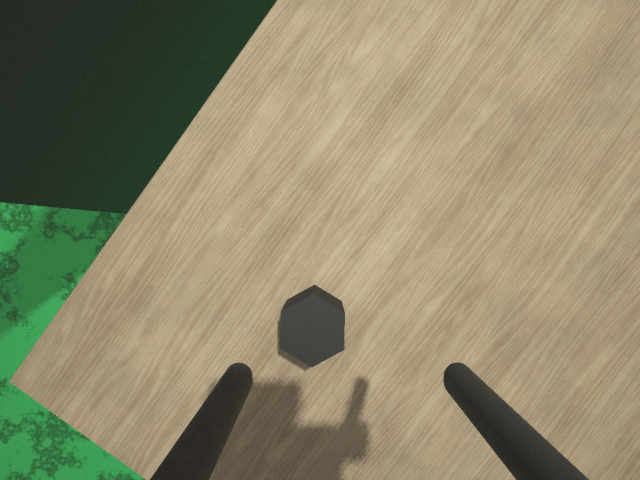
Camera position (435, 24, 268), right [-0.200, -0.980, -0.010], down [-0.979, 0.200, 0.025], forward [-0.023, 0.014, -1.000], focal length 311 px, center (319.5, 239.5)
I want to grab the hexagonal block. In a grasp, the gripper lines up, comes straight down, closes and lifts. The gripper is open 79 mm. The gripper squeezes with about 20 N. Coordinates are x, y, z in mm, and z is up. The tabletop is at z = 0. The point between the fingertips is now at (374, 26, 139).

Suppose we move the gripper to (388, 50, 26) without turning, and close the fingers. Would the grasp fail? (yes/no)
yes

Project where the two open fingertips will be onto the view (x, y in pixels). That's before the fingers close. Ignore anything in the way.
(252, 297) and (353, 297)
